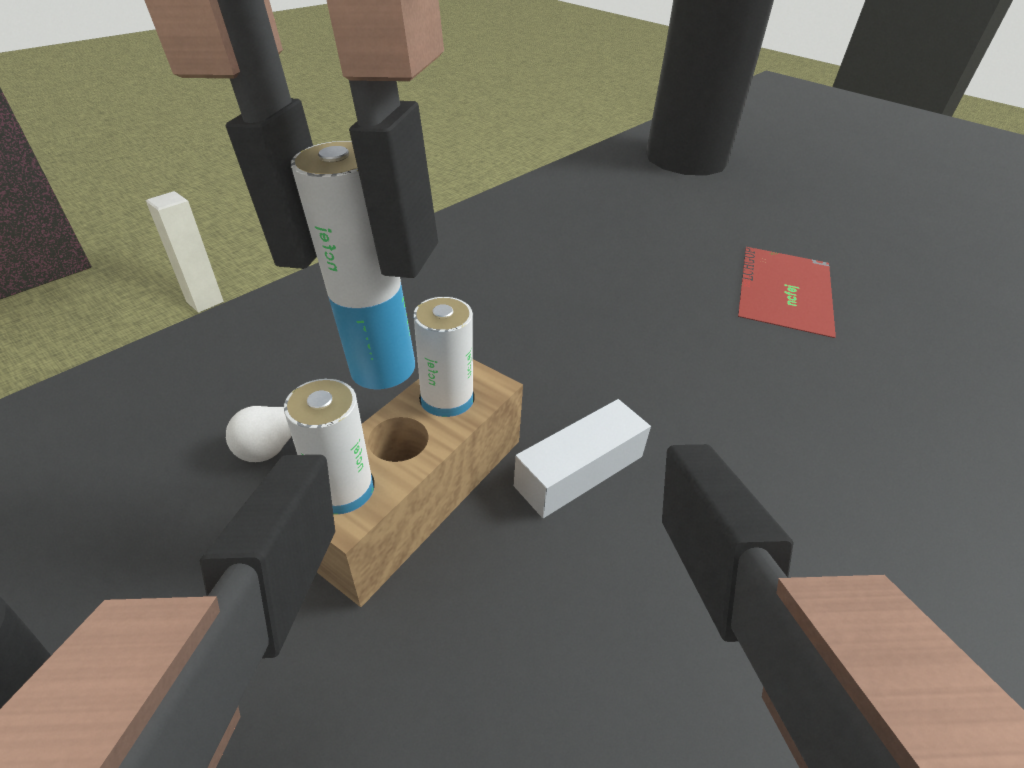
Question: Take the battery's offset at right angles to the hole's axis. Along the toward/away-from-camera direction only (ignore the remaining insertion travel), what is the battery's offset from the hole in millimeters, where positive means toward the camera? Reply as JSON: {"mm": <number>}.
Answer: {"mm": 3.6}

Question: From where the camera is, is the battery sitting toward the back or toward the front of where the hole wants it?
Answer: front

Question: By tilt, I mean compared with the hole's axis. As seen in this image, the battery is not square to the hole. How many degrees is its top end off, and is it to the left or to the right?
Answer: 4 degrees, to the left

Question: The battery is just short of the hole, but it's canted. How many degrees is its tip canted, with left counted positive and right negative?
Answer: -4°

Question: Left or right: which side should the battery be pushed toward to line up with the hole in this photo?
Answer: right
